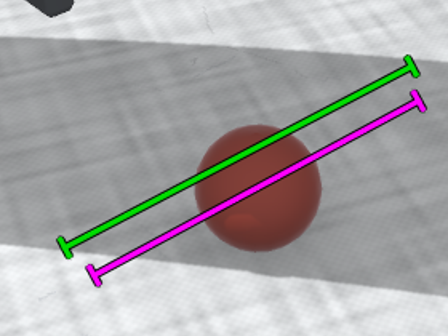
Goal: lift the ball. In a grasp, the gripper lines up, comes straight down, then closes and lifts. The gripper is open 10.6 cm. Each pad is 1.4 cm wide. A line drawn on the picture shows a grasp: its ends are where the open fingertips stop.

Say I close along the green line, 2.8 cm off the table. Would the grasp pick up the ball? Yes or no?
No
